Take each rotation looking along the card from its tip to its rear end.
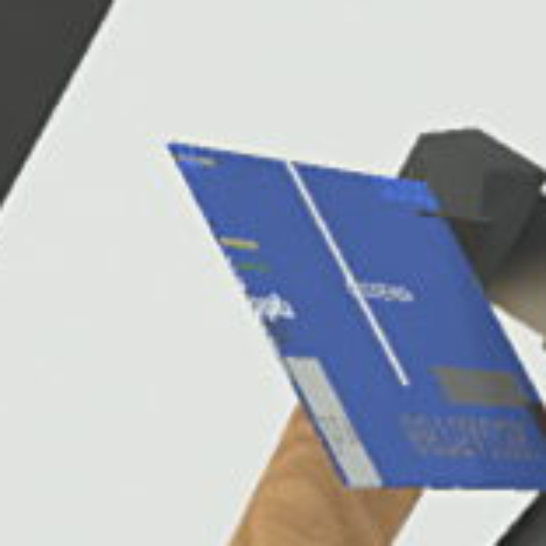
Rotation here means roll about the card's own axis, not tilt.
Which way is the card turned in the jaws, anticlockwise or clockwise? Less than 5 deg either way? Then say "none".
clockwise
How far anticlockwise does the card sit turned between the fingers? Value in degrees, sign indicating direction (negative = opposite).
-29
